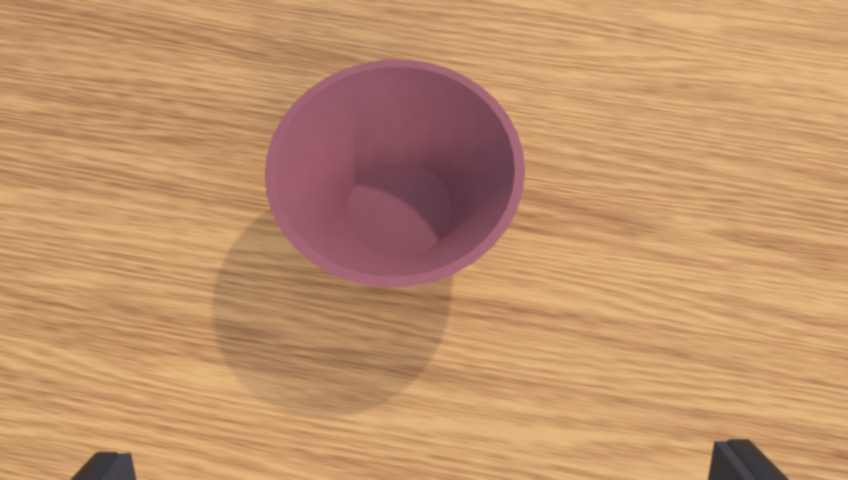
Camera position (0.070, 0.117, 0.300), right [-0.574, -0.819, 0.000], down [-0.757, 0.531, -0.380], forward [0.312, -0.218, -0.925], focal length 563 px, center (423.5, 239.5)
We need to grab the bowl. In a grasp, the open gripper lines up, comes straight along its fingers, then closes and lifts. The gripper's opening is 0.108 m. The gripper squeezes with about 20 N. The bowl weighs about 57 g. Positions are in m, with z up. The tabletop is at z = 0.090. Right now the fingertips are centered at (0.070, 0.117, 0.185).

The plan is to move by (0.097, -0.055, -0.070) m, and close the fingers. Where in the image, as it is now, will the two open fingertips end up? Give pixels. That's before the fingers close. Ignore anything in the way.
(253, 156) and (538, 151)

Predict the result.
It's held firmly, and lifts cleanly.
